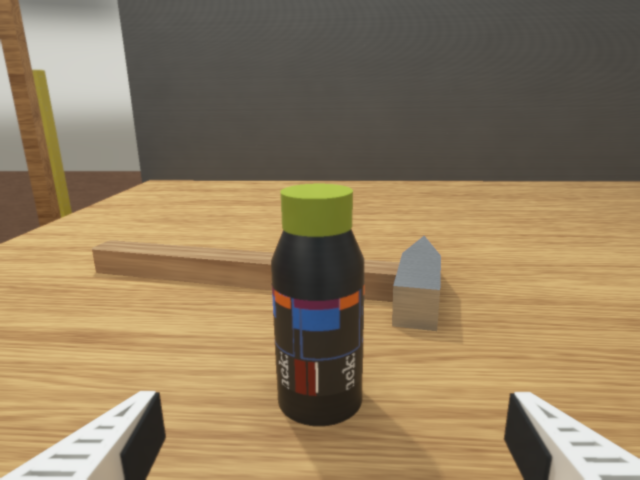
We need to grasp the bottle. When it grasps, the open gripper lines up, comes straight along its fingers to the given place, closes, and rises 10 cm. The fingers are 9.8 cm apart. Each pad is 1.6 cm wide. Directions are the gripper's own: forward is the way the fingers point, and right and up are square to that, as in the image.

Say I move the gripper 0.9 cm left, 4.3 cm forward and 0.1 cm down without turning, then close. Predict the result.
The fingers miss it, and close on air.
